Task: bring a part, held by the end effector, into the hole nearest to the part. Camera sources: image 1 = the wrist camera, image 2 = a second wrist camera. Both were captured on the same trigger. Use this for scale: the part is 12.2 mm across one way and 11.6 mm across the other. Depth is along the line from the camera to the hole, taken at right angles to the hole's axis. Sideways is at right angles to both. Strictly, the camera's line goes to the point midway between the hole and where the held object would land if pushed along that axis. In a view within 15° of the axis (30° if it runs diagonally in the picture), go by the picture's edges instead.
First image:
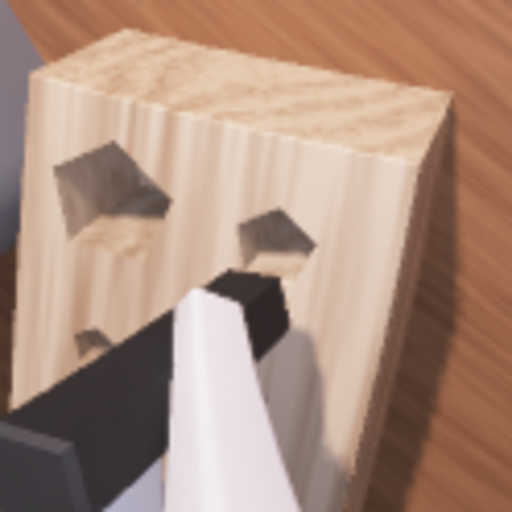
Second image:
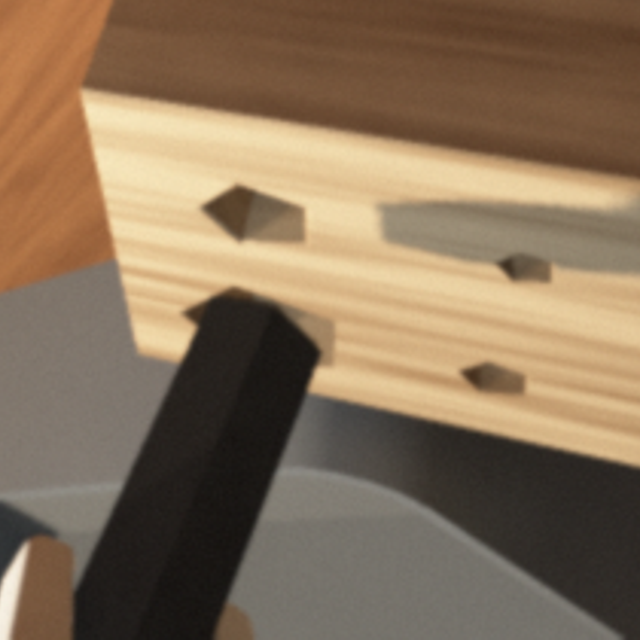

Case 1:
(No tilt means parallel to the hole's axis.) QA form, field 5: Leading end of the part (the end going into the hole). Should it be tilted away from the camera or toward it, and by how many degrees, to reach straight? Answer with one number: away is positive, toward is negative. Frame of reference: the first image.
-10°

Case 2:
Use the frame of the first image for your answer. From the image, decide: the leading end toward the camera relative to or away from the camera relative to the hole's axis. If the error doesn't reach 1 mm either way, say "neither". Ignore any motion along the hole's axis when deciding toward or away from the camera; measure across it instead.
Away

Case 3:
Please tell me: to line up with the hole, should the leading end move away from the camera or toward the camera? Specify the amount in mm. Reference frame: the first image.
Toward, 2 mm

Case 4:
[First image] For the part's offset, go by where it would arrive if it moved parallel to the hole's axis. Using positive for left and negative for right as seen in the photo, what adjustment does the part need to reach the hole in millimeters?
+3 mm

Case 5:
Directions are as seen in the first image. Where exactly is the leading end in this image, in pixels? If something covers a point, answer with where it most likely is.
[253, 305]

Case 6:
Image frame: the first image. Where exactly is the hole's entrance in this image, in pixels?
[273, 248]

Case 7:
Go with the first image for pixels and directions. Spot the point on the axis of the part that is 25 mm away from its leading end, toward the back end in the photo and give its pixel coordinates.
[187, 361]

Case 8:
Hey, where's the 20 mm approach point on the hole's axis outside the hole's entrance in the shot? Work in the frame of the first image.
[226, 307]

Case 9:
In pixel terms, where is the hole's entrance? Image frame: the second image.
[258, 219]

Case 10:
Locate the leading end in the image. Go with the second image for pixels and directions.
[266, 323]

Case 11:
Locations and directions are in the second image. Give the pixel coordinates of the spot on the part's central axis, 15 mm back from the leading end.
[207, 462]

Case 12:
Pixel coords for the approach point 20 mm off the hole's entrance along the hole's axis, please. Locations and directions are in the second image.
[221, 394]

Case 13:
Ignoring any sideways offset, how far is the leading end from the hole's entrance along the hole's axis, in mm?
12 mm

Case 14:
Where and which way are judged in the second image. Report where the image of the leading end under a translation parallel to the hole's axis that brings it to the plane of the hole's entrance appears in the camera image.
[286, 217]

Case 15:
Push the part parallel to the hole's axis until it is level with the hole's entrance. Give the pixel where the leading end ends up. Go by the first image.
[280, 268]

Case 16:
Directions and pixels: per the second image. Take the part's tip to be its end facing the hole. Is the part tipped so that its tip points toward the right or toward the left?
Its tip points toward the right.

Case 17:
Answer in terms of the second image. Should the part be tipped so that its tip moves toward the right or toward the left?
Its tip should move toward the left.
